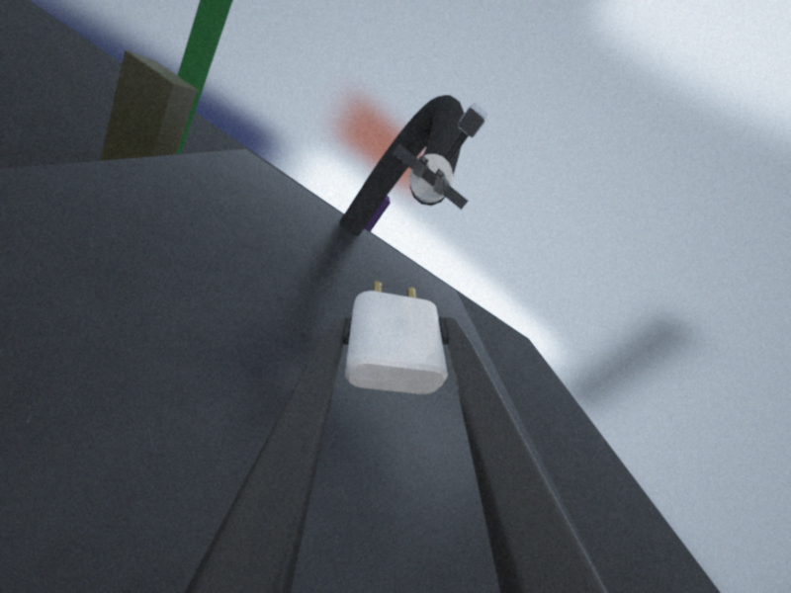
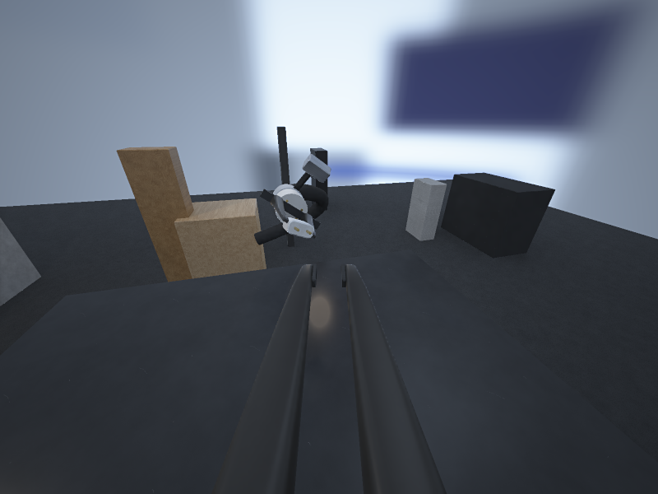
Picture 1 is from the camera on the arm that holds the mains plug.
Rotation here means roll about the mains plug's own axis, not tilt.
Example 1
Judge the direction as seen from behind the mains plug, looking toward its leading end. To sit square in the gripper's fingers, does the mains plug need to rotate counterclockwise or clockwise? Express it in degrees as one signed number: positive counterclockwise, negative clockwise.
14.1

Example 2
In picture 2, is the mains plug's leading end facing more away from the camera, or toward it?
toward

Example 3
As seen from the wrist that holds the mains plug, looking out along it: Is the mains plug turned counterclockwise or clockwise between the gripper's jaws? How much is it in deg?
14.1° clockwise

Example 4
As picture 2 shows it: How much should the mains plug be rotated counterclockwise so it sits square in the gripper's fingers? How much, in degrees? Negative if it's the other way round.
-14.1

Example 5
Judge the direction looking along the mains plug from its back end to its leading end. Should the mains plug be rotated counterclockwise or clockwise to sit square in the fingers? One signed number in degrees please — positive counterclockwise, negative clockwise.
14.1
